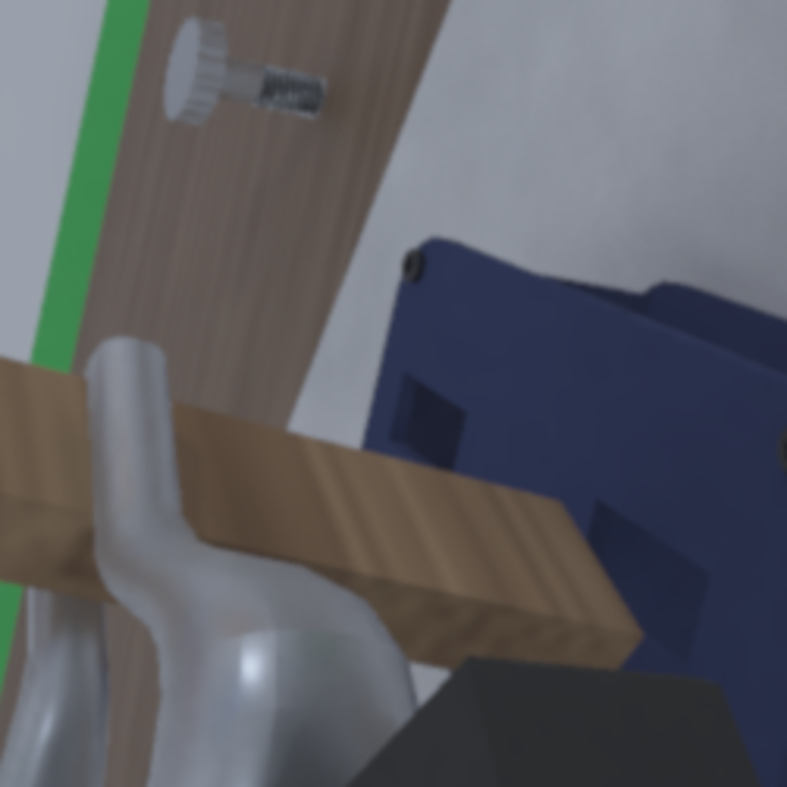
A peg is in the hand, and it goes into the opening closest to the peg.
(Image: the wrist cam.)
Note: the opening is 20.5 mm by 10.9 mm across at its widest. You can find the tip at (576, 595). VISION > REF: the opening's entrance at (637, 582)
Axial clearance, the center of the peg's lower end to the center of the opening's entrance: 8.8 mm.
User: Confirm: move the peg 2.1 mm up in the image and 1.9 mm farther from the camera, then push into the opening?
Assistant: No. Tilt the peg's tail end 5° down in the image and 7° farther from the camera, pivoting on its tip. Twist it 21° counterclockwise, as seen from its tail end. Then make that move, and guide it straight in.
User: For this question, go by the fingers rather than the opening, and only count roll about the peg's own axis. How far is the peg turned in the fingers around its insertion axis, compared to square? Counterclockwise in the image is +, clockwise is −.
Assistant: 15°
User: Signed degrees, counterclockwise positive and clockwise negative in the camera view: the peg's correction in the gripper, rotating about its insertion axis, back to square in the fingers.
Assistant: -15°
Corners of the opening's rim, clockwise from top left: (596, 497), (710, 573), (684, 677), (574, 589)
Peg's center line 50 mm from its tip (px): (146, 496)
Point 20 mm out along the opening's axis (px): (472, 562)
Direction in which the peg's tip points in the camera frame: [0.89, 0.30, 0.35]
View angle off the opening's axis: 54°
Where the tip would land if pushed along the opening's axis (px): (648, 604)
